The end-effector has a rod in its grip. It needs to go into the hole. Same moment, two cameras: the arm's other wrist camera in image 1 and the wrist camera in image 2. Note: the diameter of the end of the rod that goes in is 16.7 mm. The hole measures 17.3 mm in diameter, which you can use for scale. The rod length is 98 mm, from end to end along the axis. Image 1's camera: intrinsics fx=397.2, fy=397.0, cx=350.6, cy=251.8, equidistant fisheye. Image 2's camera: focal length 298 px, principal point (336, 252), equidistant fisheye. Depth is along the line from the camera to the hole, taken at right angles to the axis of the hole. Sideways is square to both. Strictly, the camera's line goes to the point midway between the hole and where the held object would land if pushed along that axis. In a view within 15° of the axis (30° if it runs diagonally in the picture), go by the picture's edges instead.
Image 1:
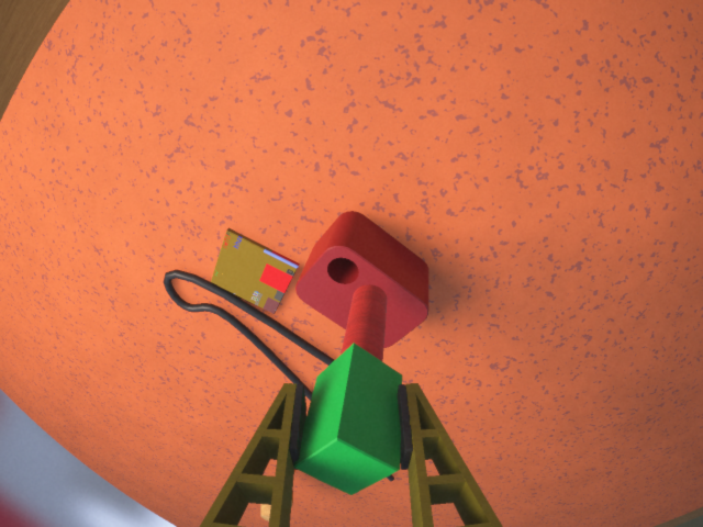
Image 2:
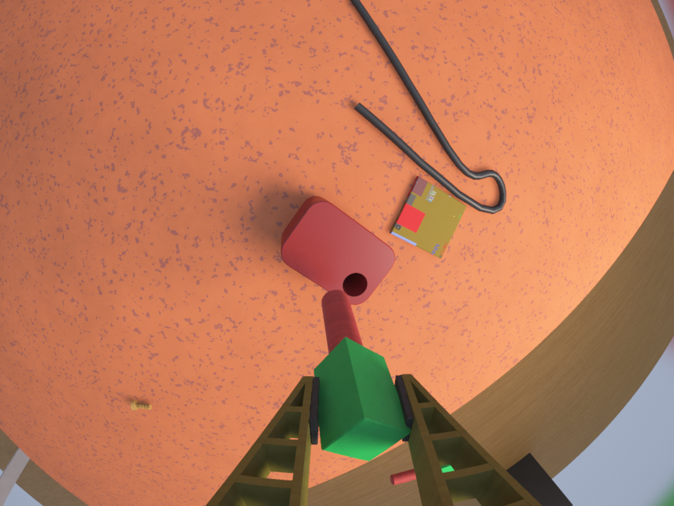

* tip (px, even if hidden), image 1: (370, 297)
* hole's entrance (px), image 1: (342, 271)
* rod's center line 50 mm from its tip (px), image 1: (360, 366)
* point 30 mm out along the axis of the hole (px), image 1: (331, 307)
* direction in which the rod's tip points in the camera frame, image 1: [0.11, -0.43, 0.90]
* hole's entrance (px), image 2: (355, 284)
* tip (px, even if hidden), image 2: (334, 300)
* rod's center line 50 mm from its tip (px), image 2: (347, 355)
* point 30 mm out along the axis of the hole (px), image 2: (366, 303)
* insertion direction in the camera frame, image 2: [-0.17, -0.26, 0.95]
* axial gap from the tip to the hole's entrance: 20.6 mm
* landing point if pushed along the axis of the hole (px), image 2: (329, 287)
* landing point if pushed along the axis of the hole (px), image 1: (375, 273)
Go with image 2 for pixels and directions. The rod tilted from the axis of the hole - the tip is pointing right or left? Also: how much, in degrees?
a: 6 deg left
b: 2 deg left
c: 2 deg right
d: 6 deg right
d
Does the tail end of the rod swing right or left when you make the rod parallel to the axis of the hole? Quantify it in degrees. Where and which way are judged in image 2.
right, 6 deg
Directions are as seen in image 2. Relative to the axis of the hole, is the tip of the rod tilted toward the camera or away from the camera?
toward
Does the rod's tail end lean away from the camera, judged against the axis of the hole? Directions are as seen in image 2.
yes
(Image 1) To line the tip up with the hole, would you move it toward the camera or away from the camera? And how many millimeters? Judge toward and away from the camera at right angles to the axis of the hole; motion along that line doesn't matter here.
away, 4.1 mm
